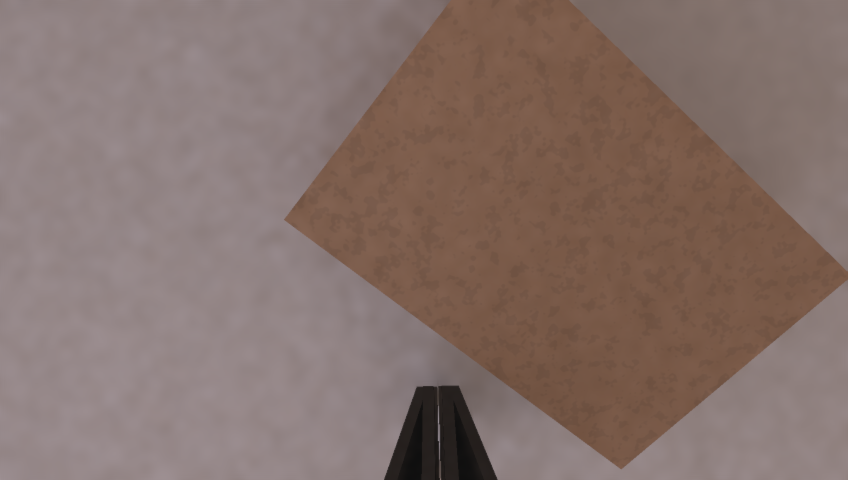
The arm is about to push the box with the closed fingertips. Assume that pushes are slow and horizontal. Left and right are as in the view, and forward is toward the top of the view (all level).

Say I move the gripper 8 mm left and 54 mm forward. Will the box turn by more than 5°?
Yes

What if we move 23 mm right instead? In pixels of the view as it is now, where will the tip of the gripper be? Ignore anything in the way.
[548, 418]
